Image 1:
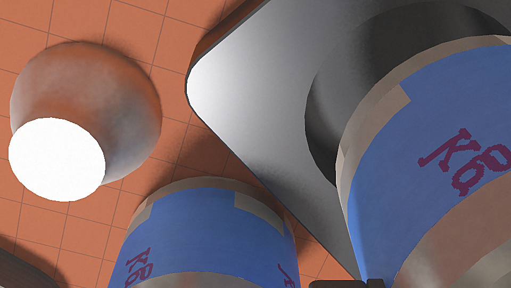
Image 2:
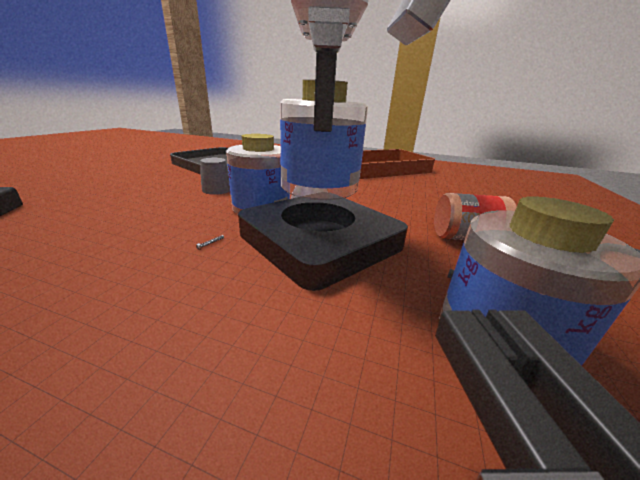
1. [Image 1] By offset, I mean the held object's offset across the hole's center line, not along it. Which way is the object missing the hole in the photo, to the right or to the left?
It's missing it to the right.
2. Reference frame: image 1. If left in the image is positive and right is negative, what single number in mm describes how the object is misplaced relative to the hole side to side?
-3.6 mm
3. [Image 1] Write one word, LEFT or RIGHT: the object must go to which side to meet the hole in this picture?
LEFT
